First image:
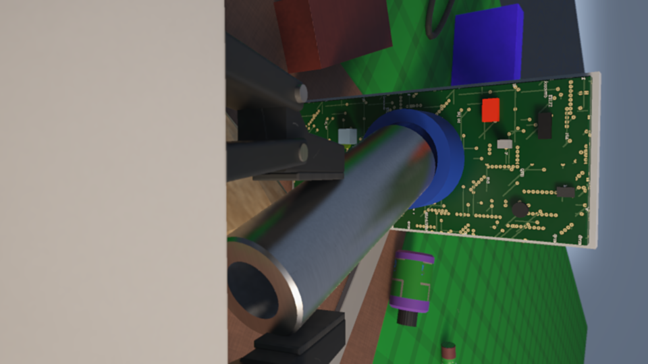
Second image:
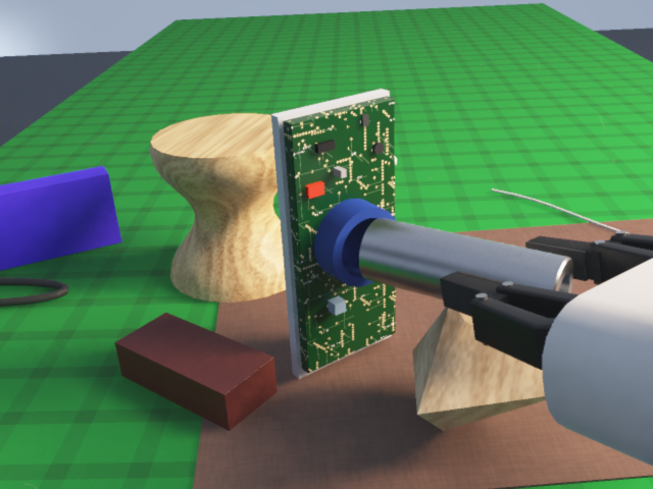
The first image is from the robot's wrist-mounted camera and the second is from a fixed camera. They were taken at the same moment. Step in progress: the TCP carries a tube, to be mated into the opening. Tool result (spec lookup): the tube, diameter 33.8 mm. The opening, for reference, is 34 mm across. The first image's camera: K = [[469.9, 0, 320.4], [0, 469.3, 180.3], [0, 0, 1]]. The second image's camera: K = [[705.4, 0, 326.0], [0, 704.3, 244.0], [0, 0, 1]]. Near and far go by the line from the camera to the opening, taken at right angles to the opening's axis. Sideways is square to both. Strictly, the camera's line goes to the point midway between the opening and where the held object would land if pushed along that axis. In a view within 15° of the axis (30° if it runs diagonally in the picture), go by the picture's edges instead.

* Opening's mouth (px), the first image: (401, 159)
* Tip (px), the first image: (398, 161)
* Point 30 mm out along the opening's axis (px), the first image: (367, 160)
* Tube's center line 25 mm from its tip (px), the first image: (371, 185)
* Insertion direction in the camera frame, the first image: [0.59, -0.05, 0.81]
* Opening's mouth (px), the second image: (367, 247)
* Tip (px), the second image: (375, 249)
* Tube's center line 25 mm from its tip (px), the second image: (418, 259)
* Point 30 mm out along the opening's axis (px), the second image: (404, 268)
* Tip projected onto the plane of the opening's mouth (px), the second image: (368, 245)
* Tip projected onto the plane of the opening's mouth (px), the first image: (404, 161)

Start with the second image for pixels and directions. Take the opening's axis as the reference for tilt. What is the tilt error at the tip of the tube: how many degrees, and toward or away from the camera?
16° toward the camera

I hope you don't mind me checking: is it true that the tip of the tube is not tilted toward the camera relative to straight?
No
